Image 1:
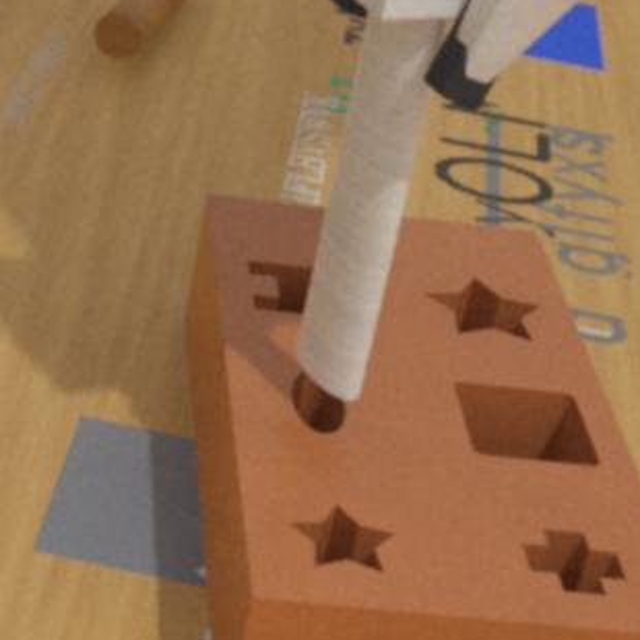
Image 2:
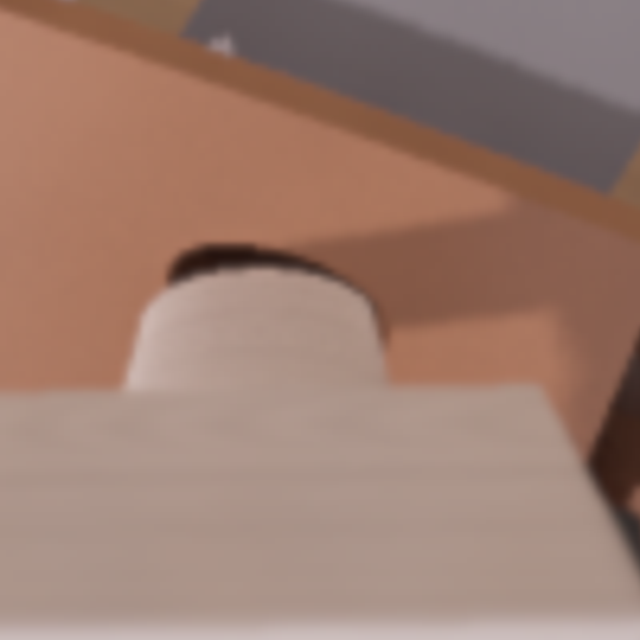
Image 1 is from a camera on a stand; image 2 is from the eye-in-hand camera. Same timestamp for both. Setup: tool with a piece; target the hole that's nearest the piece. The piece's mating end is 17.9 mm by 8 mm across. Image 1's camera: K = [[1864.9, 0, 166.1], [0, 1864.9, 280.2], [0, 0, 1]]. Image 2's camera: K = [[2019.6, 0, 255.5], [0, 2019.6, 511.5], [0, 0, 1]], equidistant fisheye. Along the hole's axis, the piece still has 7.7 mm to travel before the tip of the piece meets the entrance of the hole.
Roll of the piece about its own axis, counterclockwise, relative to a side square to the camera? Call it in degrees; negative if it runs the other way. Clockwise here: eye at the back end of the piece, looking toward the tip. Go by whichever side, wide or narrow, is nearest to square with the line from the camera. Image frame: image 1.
34
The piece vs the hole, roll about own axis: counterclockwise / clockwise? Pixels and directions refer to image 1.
Counterclockwise
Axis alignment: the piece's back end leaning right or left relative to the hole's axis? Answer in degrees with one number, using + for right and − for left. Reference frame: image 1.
0
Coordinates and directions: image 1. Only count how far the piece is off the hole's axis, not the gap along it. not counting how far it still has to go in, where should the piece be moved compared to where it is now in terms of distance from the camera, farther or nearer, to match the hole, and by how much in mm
farther, 2 mm
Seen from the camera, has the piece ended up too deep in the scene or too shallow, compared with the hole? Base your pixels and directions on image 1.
Too shallow
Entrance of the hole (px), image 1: (318, 401)
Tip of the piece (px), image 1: (327, 370)
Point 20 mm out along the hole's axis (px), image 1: (340, 302)
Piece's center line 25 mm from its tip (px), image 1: (356, 241)
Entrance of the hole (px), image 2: (278, 307)
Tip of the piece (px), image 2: (258, 319)
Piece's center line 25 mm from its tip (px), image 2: (257, 402)
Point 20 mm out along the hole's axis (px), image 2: (281, 366)
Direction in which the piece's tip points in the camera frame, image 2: [0.00, -0.31, 0.95]
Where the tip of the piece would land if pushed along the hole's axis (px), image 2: (258, 299)
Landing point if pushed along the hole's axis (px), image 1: (319, 407)
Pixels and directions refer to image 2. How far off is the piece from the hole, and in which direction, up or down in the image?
1 mm up
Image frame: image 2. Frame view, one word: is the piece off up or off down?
up
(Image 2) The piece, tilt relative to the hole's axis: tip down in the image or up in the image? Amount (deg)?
0°
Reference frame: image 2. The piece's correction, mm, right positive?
2 mm
